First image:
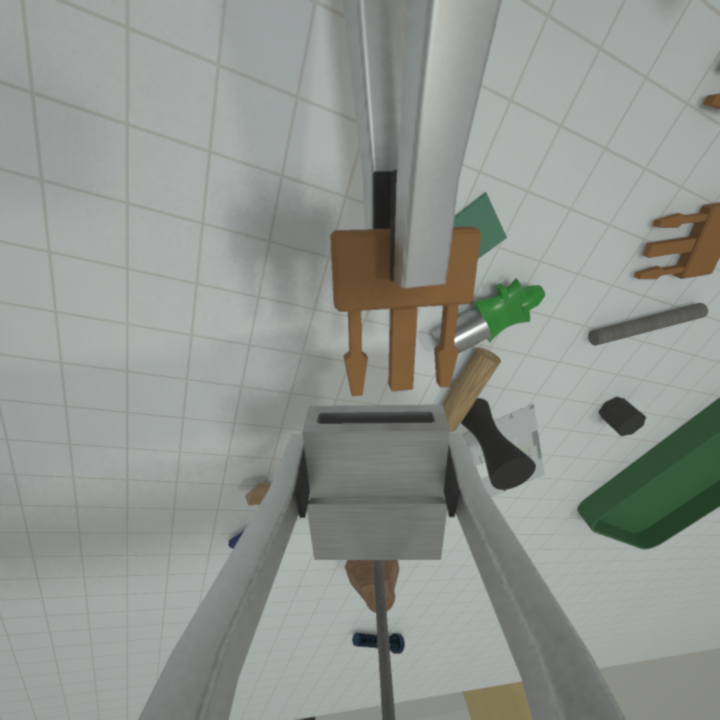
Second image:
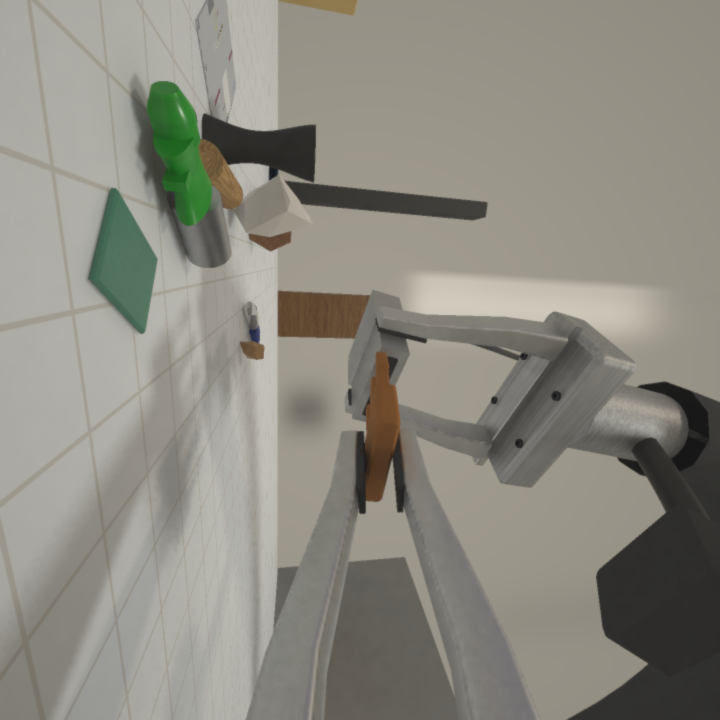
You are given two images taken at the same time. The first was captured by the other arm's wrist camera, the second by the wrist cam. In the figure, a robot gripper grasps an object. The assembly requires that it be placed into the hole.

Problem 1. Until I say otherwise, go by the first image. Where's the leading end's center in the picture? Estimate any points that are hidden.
(400, 388)

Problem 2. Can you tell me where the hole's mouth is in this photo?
(375, 417)

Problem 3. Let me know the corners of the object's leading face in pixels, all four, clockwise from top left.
(349, 389), (445, 380), (450, 386), (351, 396)

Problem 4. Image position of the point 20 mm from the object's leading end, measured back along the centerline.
(402, 325)

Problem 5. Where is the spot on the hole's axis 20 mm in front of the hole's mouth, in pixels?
(374, 358)

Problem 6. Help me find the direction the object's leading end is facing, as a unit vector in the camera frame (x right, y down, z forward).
[0.01, 0.90, 0.44]

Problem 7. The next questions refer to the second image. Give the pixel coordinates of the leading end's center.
(375, 382)

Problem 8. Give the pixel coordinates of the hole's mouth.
(379, 388)

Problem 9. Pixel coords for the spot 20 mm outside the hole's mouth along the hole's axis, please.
(382, 418)

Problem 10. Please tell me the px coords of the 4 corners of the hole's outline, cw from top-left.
(386, 355), (399, 358), (372, 417), (361, 415)

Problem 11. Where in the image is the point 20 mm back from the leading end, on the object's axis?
(377, 413)

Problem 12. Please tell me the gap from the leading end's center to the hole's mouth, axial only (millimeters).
7

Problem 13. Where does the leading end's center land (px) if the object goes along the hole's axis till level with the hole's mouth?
(374, 372)

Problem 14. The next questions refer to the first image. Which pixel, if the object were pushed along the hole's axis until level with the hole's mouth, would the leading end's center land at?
(400, 408)

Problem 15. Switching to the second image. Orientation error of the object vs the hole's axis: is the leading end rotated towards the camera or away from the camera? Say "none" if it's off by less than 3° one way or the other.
none

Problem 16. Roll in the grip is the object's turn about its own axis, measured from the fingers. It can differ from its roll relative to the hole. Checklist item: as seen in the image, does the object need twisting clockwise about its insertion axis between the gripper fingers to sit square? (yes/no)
No

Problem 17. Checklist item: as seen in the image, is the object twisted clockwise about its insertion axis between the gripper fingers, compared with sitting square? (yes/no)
Yes

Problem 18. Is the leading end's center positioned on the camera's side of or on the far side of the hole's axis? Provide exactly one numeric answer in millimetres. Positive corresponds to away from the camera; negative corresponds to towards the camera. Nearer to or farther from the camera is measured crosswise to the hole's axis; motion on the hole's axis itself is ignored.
-9

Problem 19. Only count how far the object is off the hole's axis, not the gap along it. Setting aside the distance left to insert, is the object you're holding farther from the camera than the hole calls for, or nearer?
Nearer

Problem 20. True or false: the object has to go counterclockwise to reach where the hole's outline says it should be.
False.

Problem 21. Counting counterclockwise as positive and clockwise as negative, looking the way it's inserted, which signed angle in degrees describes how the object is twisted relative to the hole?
11°

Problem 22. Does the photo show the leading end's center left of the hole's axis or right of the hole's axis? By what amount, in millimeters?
1 mm left

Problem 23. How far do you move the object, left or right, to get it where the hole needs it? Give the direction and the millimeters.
1 mm right
